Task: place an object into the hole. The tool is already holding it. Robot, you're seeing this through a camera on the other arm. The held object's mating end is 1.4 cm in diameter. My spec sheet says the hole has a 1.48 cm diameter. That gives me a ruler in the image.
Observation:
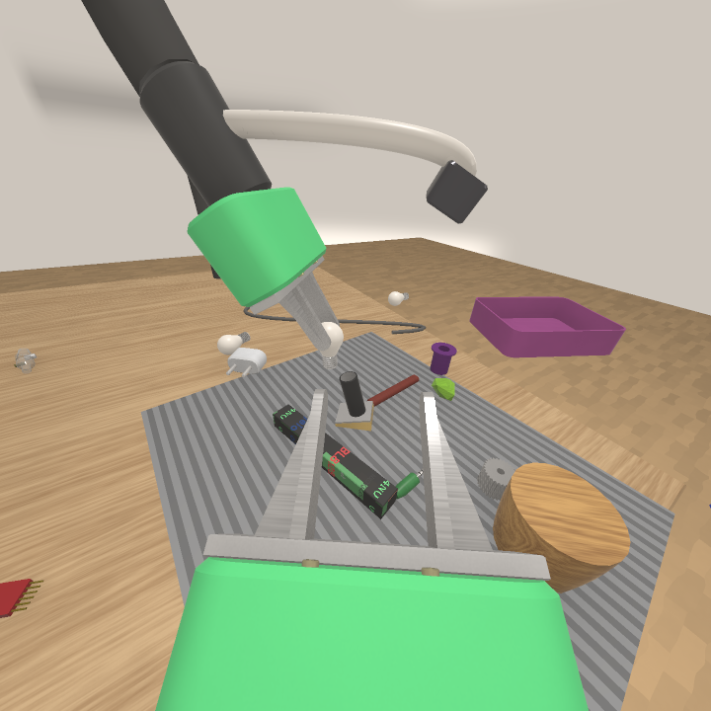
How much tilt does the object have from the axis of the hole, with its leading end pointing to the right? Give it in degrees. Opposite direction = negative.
-10
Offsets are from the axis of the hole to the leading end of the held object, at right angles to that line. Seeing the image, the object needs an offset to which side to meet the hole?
The right
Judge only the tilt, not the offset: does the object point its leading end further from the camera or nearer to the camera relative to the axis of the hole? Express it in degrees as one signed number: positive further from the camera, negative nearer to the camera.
+4
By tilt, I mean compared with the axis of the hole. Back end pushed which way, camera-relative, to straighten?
Away from the camera.
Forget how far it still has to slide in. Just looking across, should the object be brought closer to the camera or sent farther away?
closer
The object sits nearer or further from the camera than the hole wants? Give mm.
Further, 10.1 mm.
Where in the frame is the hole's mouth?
[348, 376]
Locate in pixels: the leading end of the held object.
[330, 365]
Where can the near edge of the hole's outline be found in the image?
[349, 380]
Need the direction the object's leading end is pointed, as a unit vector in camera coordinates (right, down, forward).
[0.01, 0.84, 0.54]
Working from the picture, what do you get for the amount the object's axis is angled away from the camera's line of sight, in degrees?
55
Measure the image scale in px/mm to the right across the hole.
1.1
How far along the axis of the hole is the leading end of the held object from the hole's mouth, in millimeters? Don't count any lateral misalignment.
11.1 mm
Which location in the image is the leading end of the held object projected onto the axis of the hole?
[345, 366]
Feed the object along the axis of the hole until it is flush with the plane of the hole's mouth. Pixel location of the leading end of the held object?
[333, 374]
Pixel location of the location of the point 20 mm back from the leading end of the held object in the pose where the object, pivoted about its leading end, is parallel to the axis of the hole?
[324, 347]
